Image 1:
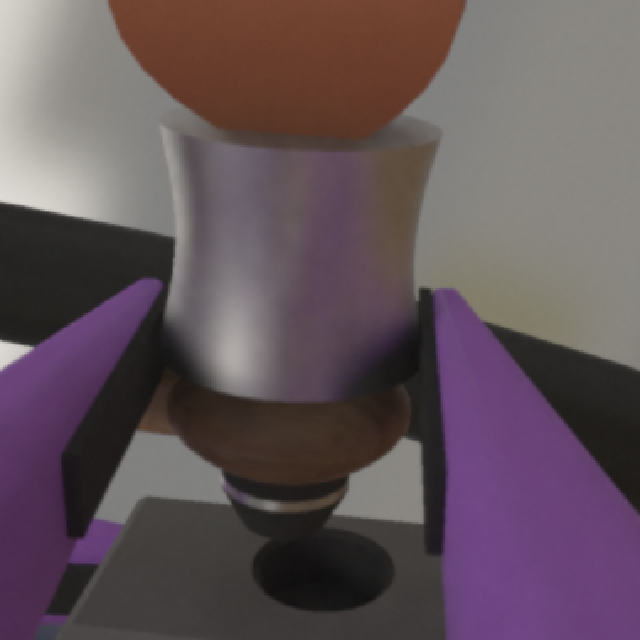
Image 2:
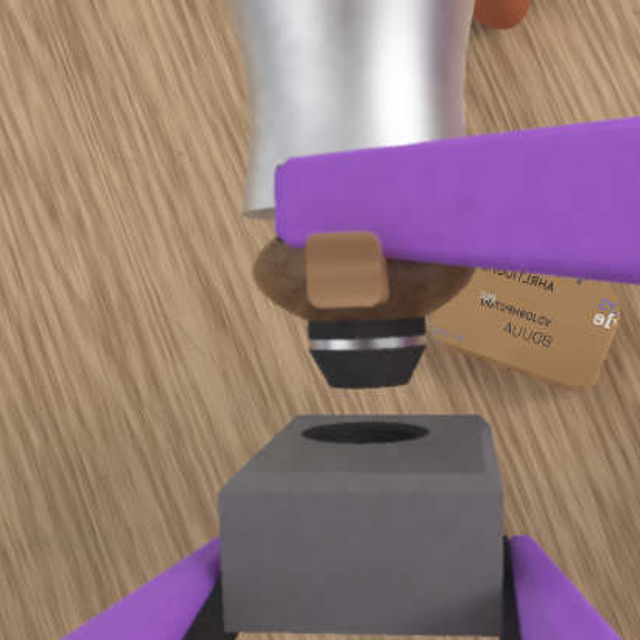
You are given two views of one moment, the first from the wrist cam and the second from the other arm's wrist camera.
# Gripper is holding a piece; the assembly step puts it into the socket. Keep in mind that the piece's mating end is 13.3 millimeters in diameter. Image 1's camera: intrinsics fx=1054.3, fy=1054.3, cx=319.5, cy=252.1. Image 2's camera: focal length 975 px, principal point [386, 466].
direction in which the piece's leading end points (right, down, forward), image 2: [0.04, 0.98, 0.18]
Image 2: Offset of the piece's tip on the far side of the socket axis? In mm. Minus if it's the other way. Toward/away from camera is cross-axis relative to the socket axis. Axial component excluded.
-4.3
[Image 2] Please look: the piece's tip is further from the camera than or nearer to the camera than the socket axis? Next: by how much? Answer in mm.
nearer, 4.3 mm
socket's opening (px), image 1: [323, 567]
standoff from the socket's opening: 6.3 mm
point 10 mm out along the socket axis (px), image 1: [325, 484]
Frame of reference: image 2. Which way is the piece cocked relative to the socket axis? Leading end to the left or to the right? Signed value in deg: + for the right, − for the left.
2
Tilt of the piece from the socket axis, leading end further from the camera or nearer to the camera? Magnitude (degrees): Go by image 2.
nearer, 2°
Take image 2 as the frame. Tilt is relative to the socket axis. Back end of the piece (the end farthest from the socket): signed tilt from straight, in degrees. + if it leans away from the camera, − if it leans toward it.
2°
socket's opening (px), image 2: [365, 432]
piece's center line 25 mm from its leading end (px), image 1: [293, 291]
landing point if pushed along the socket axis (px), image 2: [369, 438]
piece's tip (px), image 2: [369, 384]
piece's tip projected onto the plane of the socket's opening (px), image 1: [282, 567]
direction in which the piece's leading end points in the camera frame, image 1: [-0.05, 0.96, 0.28]
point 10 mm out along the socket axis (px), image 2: [364, 348]
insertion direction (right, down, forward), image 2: [0.01, 0.98, 0.21]
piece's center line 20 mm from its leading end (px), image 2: [361, 204]
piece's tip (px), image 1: [283, 516]
